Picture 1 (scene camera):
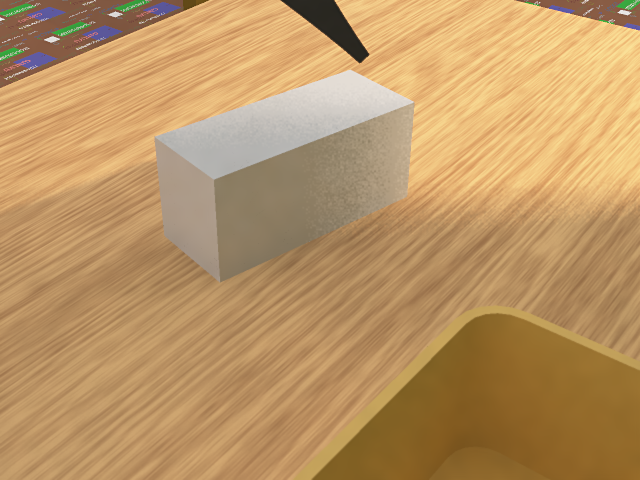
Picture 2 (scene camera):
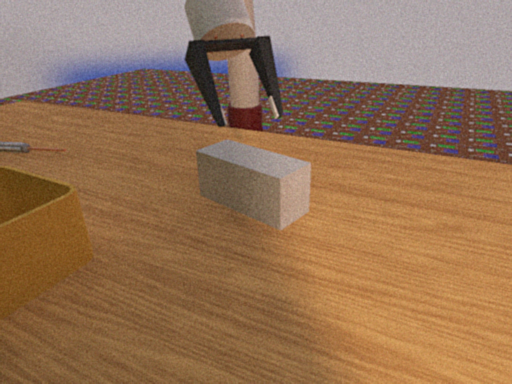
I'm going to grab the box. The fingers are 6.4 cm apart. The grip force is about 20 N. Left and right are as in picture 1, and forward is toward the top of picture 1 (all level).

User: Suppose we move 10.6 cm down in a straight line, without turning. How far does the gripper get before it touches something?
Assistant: About 5.3 cm
